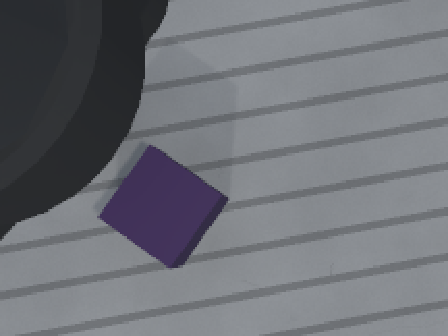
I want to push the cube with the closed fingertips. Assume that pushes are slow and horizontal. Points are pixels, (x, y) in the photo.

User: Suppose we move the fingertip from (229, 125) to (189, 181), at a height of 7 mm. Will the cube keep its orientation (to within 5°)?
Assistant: Yes.
